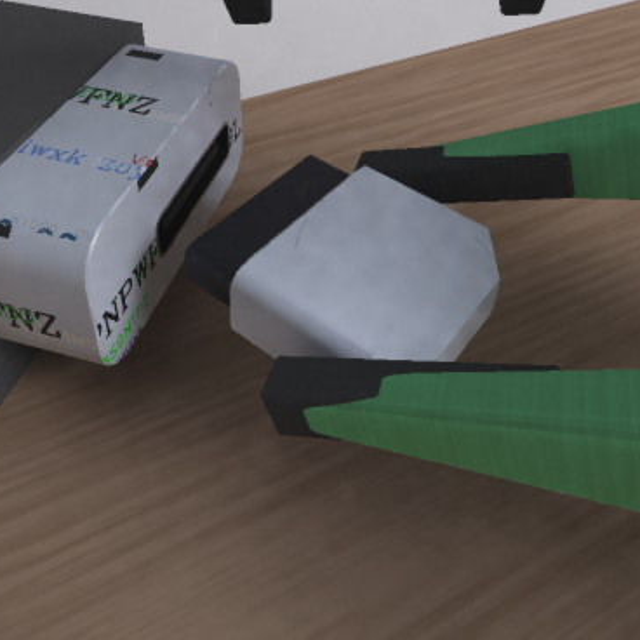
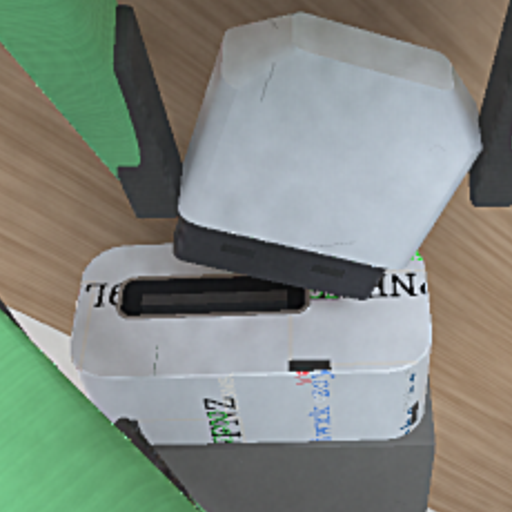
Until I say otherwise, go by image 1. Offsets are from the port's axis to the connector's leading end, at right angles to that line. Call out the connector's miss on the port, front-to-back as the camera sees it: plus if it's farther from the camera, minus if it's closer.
-14 mm

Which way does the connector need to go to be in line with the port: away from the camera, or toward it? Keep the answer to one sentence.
It needs to go away from the camera.

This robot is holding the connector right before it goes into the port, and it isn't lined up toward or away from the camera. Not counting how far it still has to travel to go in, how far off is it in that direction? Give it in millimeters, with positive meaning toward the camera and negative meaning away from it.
+14 mm

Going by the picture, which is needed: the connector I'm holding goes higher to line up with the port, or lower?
higher

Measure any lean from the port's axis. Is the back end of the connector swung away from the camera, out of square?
No

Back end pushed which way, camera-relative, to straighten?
Away from the camera.

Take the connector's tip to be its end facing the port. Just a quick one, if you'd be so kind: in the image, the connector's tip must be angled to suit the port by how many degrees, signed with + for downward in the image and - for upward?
+16°
